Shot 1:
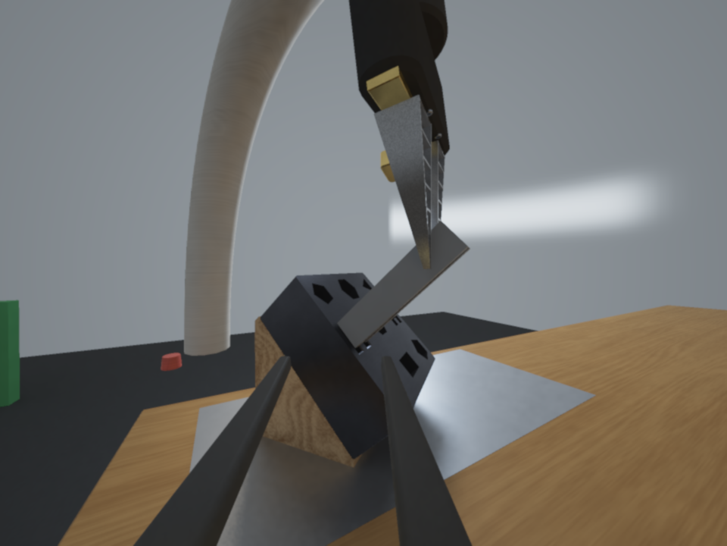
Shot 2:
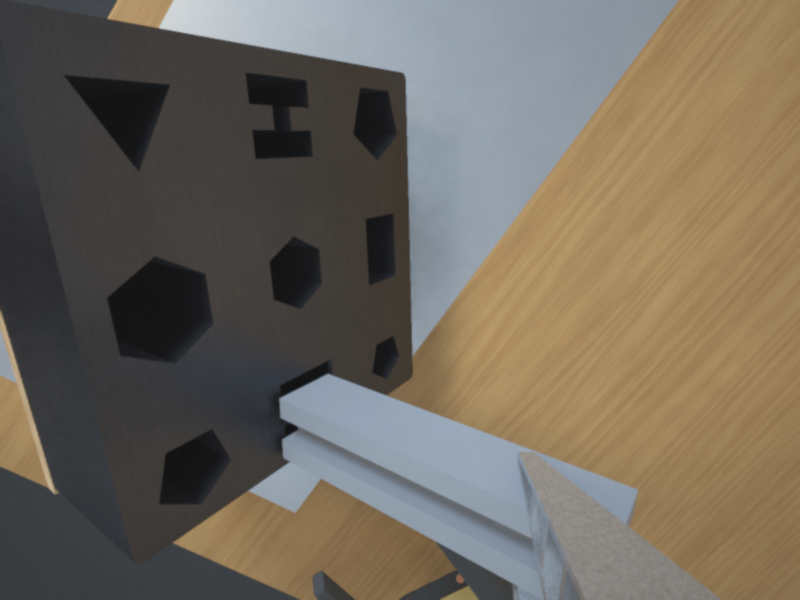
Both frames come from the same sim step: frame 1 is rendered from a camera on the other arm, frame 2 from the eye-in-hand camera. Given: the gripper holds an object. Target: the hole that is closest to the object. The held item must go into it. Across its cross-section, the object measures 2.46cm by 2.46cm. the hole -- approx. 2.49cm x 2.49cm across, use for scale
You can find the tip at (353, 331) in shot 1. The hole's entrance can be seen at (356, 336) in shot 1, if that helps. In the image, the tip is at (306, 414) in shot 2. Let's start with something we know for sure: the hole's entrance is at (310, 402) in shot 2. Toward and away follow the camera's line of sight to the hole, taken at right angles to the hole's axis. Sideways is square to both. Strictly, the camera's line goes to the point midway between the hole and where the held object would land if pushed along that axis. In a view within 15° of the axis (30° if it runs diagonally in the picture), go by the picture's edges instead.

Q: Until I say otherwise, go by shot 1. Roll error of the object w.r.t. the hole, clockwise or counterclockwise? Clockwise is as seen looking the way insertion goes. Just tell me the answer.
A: Clockwise
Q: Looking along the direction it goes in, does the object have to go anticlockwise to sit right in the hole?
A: Yes
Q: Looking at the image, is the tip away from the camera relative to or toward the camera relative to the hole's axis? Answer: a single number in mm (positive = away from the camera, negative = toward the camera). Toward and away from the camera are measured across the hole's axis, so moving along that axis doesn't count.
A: -2.0
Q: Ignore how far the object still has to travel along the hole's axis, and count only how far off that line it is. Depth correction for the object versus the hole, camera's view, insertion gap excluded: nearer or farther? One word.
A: farther
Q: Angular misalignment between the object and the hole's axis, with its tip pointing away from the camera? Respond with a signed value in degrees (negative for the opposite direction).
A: 2
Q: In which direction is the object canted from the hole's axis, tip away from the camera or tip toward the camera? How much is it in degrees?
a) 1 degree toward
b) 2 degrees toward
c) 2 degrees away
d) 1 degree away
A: c
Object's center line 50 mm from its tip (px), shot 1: (394, 293)
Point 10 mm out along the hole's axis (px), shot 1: (363, 329)
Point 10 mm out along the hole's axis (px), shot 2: (328, 409)
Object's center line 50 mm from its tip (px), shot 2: (414, 463)
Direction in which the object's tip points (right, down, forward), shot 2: [-0.81, -0.19, 0.55]
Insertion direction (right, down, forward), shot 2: [-0.81, -0.15, 0.56]
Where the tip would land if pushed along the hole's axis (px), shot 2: (302, 412)
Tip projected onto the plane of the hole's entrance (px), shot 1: (351, 333)
